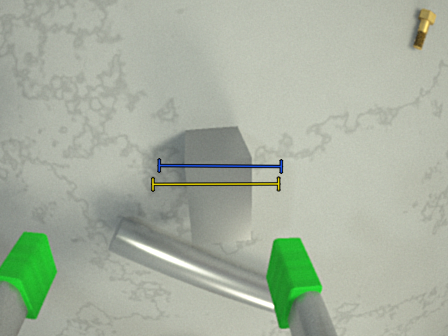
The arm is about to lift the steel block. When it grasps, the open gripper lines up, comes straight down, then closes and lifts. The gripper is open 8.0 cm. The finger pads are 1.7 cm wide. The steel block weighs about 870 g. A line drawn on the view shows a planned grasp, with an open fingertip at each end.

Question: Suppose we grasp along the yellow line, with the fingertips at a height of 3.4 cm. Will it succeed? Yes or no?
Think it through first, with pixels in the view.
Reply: Open fingertips: [152, 184] and [278, 183]
Way in: clear.
The fingers overlap it by 2.1 cm from their tips.
Width at the pads: 3.7 cm
Once gripped, the pads press on it about 5° from head-on.
Weight: about 870 g
Center of mass: [216, 182], 0.2 cm horizontally from the middle of where it's gripped
The pads can hold that.
Answer: Yes
